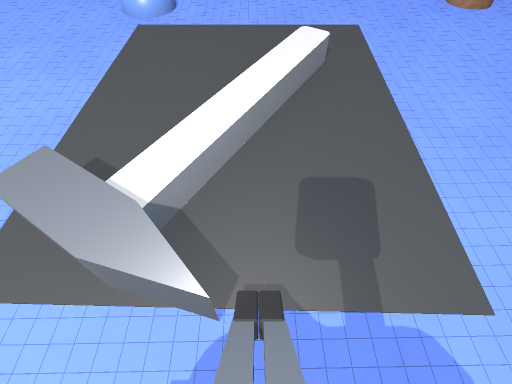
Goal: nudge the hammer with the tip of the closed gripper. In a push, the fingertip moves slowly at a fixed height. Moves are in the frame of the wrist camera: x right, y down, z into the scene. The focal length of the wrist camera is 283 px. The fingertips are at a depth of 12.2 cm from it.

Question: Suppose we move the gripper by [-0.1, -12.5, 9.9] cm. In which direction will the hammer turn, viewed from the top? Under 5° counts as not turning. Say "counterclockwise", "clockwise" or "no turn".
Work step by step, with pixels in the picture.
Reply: The push goes from [258, 298] to [255, 89].
In the picture, it goes mostly up.
The center of mass is at [117, 206]. Projected to the push's height, it's at [123, 215].
The push's line passes right of the center of mass.
Pushing up, right of the center of mass, turns it counterclockwise.
Answer: counterclockwise
